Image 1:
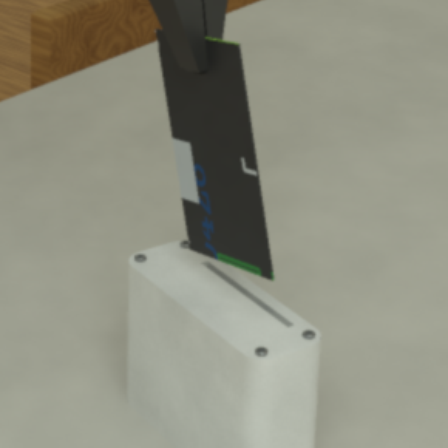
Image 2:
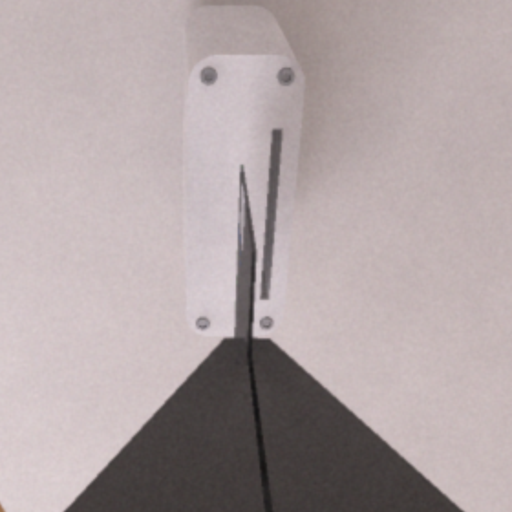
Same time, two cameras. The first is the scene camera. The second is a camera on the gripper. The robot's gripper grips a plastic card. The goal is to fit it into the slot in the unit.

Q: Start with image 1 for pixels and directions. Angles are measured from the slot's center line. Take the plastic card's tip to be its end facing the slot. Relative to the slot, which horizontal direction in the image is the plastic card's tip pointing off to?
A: Right
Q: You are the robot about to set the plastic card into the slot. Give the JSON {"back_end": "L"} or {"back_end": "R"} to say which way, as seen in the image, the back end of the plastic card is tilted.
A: {"back_end": "L"}
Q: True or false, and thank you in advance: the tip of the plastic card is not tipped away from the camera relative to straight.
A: True
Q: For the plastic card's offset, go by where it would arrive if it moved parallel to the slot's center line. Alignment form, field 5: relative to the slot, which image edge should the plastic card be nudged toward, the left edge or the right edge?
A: Right edge
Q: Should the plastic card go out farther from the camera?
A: Yes
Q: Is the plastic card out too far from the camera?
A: No
